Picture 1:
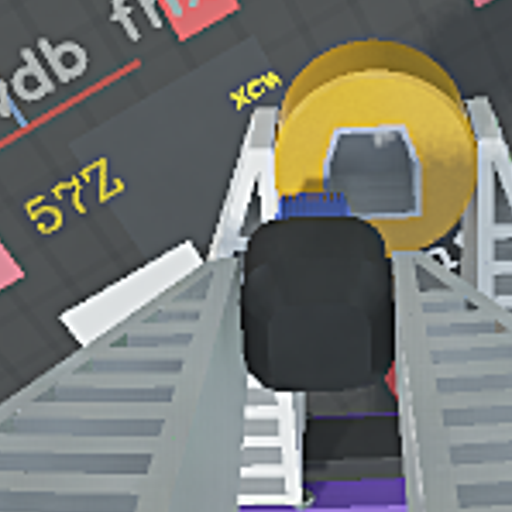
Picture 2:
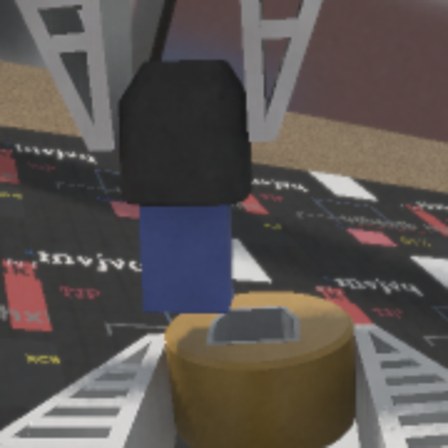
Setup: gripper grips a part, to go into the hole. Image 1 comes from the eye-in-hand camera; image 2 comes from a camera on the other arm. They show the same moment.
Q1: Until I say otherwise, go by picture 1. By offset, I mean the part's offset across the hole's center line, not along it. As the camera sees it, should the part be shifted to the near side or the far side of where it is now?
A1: the near side

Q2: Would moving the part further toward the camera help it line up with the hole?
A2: Yes

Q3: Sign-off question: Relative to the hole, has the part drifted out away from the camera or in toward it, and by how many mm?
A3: Out away from the camera, 7 mm

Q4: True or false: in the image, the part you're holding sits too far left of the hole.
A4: True

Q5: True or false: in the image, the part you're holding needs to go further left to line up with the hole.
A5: False

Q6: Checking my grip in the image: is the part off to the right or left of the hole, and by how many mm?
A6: Left, 9 mm

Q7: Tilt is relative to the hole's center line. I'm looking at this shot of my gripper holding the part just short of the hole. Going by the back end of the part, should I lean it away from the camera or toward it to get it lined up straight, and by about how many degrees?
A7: Away from the camera, 4.7°

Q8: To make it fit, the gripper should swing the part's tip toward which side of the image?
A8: Right

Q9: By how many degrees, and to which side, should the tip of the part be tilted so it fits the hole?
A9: 2.2° to the right

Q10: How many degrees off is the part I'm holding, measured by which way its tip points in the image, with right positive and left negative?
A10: -2.2°
